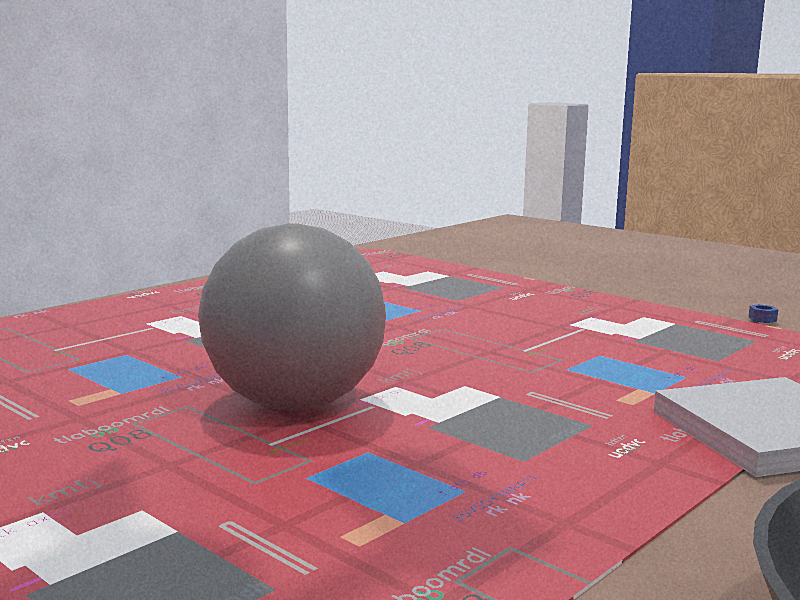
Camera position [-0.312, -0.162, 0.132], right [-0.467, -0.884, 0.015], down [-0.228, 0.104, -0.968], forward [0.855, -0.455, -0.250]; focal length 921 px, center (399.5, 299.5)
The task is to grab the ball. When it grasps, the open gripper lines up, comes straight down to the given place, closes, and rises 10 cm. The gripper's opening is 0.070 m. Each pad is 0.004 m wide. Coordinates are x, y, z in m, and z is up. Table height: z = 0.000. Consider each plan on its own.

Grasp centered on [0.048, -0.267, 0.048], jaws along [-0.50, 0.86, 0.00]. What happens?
The fingers miss it, and close on air.

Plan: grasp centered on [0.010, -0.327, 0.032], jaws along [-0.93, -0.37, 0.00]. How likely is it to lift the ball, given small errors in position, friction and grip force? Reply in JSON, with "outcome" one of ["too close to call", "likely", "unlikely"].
{"outcome": "unlikely"}
